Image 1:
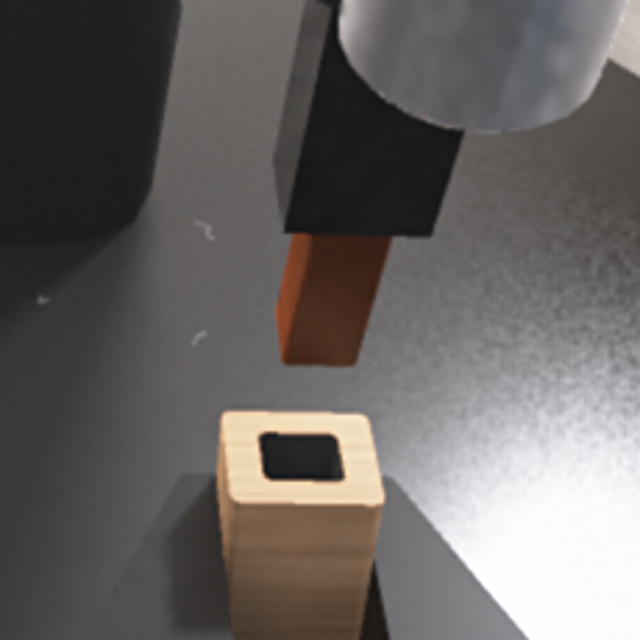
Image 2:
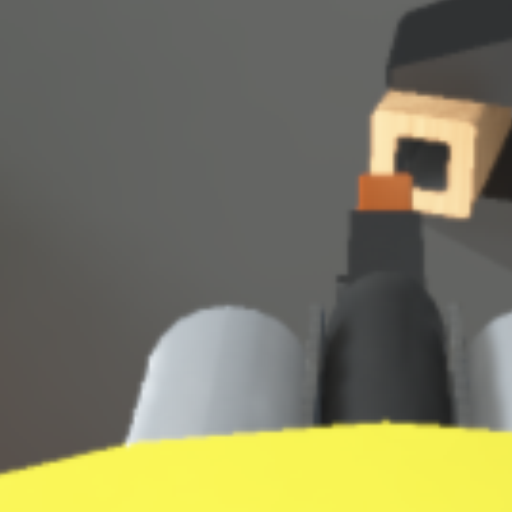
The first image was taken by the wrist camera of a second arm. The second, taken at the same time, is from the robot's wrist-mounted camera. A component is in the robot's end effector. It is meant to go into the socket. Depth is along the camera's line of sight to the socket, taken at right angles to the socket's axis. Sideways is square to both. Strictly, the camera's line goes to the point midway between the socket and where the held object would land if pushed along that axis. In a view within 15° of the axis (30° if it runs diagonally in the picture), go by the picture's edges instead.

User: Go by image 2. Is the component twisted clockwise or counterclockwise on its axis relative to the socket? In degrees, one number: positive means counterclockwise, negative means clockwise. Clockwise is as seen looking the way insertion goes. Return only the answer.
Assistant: 2

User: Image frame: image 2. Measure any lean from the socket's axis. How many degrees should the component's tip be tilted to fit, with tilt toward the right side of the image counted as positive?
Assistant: 12°

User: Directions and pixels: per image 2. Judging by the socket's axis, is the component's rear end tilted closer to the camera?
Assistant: Yes

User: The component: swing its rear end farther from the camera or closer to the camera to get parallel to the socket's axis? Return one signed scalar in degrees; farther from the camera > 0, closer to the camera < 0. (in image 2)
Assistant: 8

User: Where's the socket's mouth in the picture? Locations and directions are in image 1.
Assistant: [301, 456]

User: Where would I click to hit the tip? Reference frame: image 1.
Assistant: [314, 339]

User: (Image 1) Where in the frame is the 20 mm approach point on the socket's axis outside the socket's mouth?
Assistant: [336, 202]

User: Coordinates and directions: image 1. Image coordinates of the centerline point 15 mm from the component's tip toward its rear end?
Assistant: [358, 171]

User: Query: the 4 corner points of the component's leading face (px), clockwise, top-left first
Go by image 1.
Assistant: [274, 310], [347, 312], [356, 368], [281, 367]

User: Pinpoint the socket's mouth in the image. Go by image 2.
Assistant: [421, 164]

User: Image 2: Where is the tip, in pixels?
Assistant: [385, 197]

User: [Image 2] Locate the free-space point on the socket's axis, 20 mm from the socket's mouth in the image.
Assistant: [370, 253]

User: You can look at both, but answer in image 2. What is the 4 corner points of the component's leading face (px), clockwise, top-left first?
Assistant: [359, 173], [412, 173], [412, 222], [359, 222]

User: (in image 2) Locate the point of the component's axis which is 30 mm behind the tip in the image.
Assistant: [385, 355]

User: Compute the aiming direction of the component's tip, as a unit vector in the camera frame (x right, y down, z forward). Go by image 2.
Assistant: [0.00, -0.26, 0.96]

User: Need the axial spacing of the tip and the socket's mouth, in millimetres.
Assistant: 8.9 mm

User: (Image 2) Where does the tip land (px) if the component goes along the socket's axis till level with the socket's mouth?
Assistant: [407, 161]

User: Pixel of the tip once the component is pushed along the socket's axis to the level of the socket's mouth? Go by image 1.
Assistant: [300, 444]

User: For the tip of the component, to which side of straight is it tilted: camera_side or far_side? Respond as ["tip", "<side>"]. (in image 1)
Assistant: ["tip", "far_side"]
